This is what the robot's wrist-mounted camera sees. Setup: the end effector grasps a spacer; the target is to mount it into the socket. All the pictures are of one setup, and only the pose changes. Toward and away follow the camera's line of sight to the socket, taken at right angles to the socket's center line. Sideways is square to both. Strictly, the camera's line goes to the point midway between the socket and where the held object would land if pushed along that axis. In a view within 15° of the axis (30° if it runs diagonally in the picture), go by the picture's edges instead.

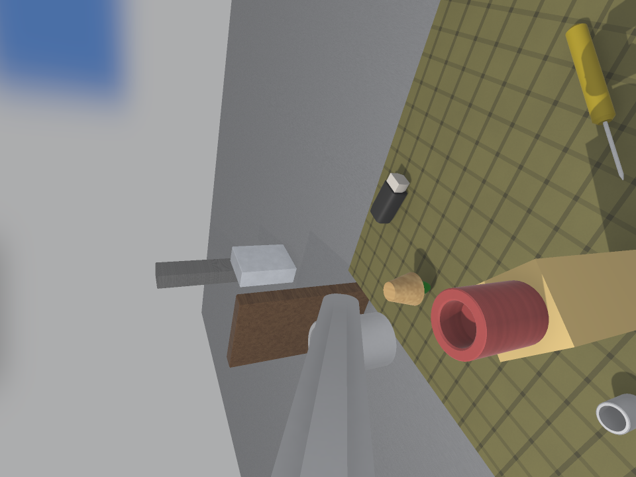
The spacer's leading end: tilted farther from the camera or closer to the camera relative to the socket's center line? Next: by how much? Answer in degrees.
0 degrees
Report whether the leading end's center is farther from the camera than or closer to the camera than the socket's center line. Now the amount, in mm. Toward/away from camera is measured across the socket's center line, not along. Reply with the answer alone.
0.0 mm
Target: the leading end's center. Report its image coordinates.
[379, 338]
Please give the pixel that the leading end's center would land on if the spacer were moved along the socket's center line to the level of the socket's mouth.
[455, 324]
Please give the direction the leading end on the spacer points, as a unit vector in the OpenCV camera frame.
[0.89, -0.04, 0.46]
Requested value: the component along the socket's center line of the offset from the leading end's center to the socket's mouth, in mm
29.9 mm

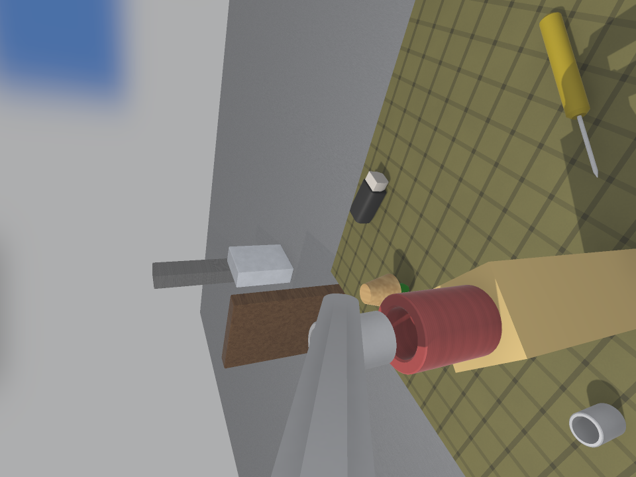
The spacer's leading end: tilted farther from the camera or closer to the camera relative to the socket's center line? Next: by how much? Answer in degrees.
Closer, 1 degree
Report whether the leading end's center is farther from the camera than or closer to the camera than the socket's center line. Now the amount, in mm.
0.0 mm
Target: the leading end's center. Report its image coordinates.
[380, 337]
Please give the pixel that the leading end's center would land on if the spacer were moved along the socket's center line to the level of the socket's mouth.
[398, 333]
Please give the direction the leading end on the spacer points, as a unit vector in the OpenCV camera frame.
[0.89, -0.07, 0.45]
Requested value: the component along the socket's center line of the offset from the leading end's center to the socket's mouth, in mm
6.8 mm

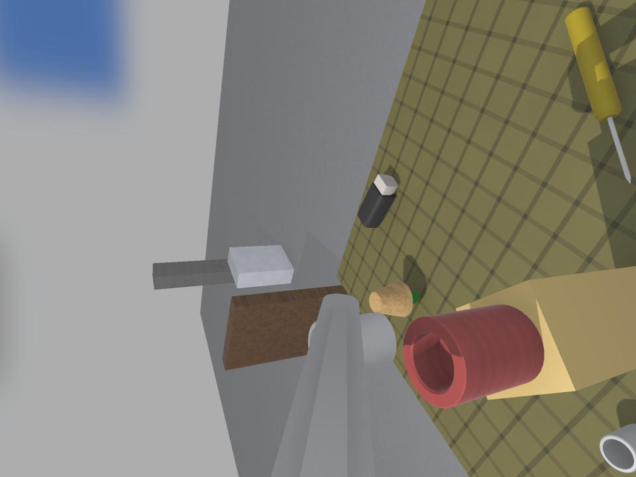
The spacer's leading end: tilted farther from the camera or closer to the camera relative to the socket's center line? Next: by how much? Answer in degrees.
0 degrees
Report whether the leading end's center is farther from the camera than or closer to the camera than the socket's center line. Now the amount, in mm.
Farther, 11.1 mm
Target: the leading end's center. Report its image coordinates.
[379, 338]
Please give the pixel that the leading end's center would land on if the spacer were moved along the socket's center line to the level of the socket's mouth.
[397, 335]
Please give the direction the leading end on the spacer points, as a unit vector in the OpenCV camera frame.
[0.89, -0.04, 0.46]
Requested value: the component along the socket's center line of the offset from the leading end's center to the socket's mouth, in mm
6.5 mm

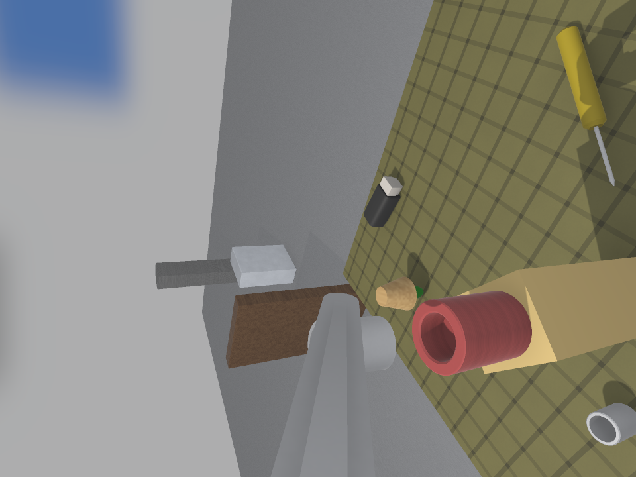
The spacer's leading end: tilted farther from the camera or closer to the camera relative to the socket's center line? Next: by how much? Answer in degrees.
Farther, 3 degrees
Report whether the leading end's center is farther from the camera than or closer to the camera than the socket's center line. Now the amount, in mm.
Closer, 1.0 mm
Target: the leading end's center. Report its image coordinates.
[379, 342]
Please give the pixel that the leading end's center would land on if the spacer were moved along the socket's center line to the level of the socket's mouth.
[436, 331]
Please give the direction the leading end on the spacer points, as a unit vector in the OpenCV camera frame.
[0.88, 0.05, 0.48]
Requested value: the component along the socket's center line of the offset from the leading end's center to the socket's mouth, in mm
21.9 mm

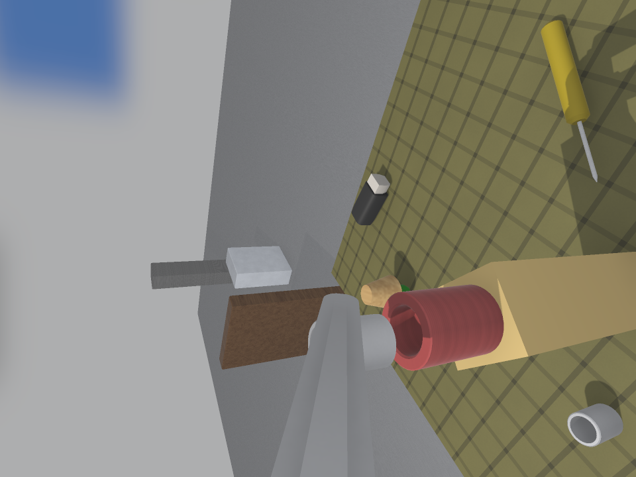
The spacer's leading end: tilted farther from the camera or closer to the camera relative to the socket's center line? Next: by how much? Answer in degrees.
Farther, 1 degree
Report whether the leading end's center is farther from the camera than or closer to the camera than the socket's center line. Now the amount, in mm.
Closer, 1.2 mm
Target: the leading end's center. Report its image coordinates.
[379, 340]
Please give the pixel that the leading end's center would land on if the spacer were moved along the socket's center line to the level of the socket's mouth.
[407, 335]
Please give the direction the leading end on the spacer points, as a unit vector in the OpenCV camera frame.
[0.88, 0.00, 0.47]
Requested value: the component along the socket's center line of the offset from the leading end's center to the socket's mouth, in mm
10.1 mm

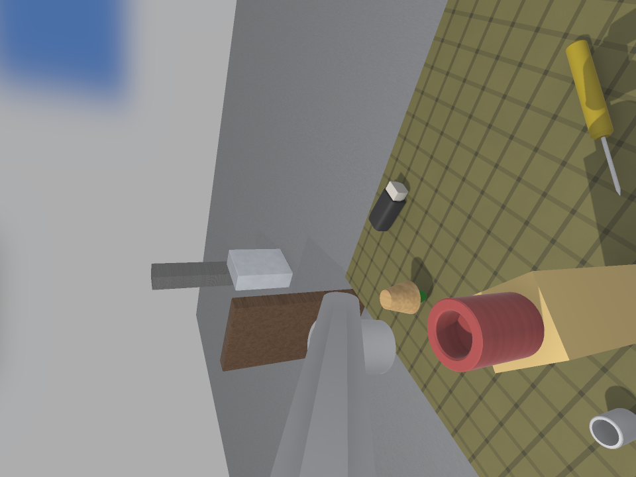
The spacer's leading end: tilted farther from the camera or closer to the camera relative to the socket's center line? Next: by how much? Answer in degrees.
Farther, 5 degrees
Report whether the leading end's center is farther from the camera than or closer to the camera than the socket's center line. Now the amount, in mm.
0.0 mm
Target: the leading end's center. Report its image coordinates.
[378, 346]
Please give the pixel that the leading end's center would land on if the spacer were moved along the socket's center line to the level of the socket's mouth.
[451, 334]
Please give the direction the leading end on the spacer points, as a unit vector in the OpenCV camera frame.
[0.86, 0.14, 0.49]
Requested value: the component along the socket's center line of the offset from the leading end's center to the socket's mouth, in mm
29.1 mm

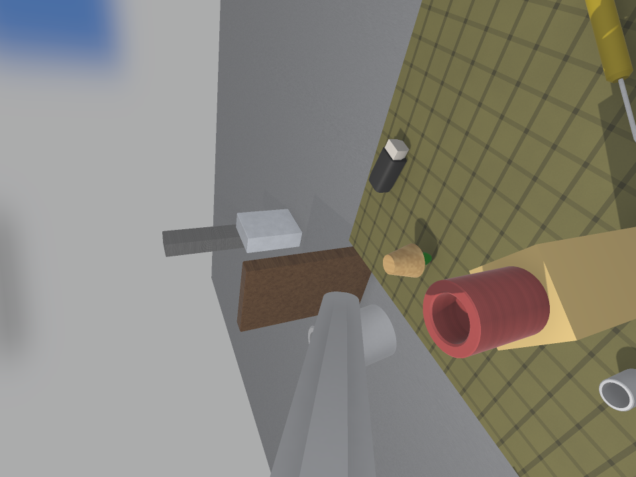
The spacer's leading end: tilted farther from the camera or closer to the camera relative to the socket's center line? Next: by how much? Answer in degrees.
Closer, 5 degrees
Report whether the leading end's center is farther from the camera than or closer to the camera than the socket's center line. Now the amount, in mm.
Farther, 3.7 mm
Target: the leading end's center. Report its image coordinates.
[380, 329]
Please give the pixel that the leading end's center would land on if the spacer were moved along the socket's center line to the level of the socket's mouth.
[438, 314]
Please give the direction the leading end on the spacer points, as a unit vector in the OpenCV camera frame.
[0.89, -0.24, 0.39]
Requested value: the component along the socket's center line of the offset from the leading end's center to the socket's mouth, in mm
21.7 mm

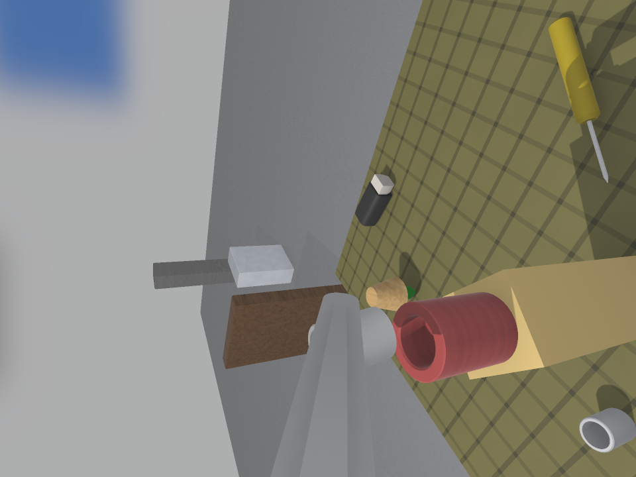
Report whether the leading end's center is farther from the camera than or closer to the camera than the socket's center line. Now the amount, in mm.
Farther, 0.9 mm
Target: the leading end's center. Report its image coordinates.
[379, 332]
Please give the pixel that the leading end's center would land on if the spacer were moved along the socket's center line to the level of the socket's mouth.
[410, 326]
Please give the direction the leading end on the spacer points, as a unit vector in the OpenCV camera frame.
[0.87, -0.17, 0.45]
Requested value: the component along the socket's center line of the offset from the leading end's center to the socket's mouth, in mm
11.1 mm
